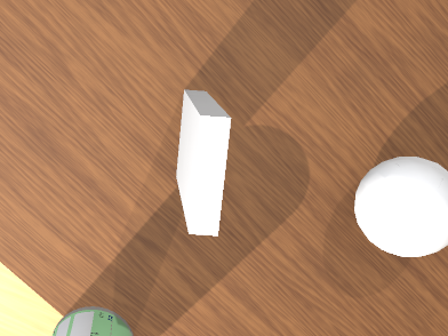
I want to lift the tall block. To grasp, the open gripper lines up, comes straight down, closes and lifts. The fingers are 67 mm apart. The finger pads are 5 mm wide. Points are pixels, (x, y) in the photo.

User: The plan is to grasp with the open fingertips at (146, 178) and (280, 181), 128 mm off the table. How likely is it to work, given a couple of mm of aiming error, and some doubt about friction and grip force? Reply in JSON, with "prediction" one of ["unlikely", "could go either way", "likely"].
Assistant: {"prediction": "unlikely"}
